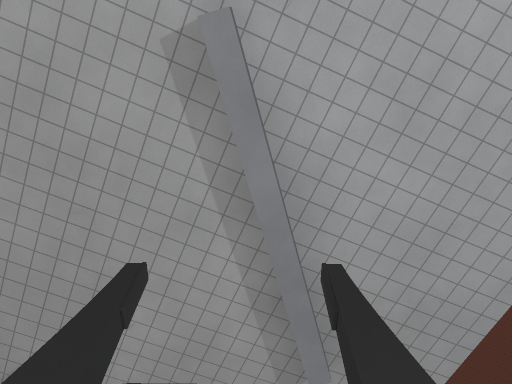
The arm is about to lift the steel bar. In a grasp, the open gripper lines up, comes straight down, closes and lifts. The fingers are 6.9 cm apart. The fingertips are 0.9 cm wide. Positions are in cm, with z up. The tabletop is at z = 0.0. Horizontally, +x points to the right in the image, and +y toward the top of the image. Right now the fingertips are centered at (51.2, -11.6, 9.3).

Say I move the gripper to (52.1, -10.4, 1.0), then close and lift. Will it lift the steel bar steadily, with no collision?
No.

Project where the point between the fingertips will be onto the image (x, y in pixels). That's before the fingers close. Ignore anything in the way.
(259, 170)

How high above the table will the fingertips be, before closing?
1.0 cm

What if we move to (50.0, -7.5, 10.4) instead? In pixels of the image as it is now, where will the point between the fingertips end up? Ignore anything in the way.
(194, 187)

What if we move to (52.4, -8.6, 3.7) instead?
(263, 156)

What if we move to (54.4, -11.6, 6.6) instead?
(308, 237)

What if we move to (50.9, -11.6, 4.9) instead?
(233, 221)

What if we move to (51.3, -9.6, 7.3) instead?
(239, 203)

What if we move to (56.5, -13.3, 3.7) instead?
(339, 237)

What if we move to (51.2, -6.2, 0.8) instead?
(241, 96)
